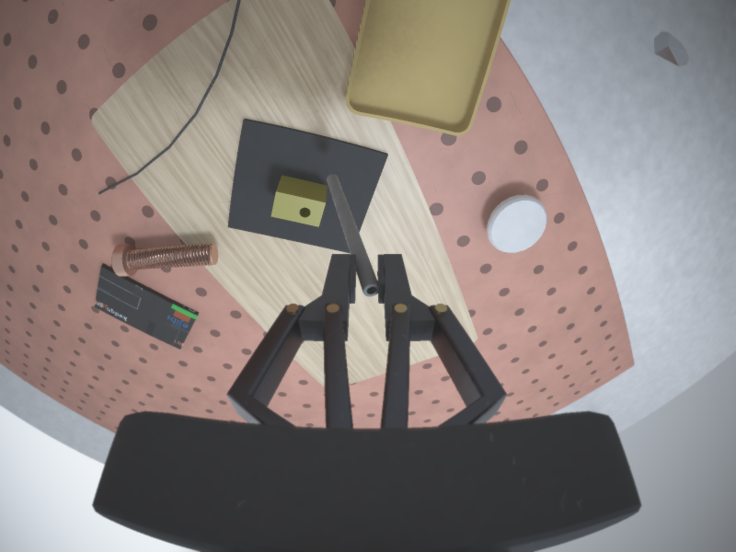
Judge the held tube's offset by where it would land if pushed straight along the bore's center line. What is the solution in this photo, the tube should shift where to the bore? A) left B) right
A

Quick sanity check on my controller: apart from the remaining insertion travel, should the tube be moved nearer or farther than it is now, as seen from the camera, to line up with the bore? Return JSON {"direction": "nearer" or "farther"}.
{"direction": "farther"}

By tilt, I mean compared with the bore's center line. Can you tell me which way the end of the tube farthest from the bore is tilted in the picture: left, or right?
Right
